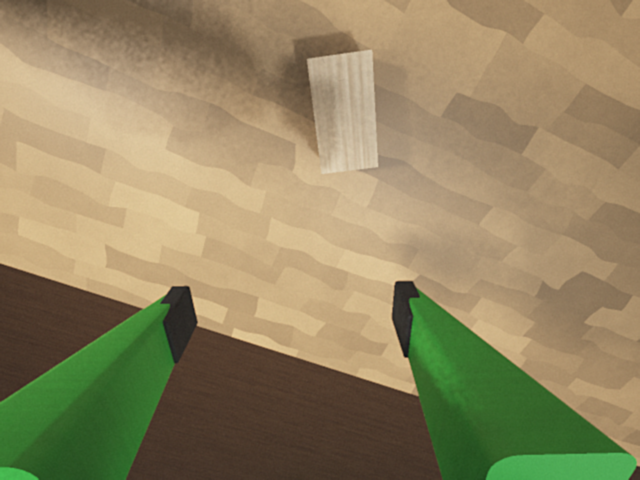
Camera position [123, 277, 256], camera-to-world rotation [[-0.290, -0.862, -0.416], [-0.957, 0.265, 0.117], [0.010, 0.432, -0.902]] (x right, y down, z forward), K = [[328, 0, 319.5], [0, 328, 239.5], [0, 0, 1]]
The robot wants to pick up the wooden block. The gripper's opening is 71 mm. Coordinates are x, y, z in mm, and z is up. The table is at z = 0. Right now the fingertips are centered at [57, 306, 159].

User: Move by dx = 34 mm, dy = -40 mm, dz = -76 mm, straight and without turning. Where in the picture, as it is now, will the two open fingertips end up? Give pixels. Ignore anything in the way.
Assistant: [285, 142] and [424, 139]

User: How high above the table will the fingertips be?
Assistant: 83 mm

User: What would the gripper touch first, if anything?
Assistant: Nothing
